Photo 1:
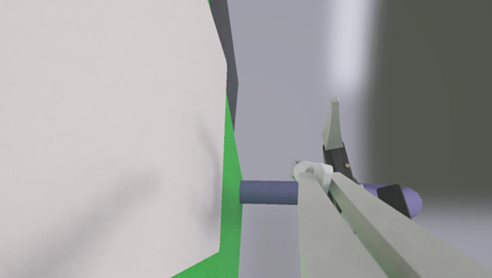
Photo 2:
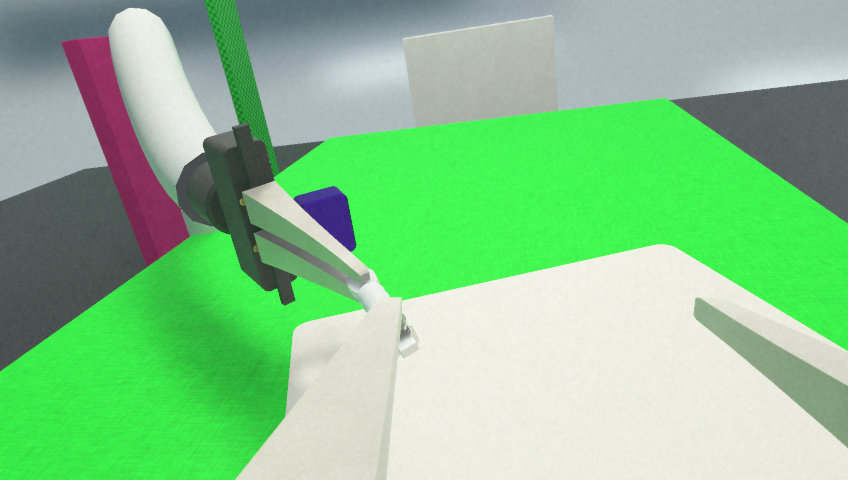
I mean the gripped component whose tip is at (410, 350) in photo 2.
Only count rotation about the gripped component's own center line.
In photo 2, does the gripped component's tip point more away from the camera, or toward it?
toward
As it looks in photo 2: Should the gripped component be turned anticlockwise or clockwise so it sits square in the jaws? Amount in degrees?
clockwise, 14°
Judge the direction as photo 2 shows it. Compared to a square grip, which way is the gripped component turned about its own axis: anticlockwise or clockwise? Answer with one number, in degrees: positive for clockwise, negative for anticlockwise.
-14
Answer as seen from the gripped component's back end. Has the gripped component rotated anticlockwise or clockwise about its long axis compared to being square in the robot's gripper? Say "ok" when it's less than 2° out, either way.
clockwise
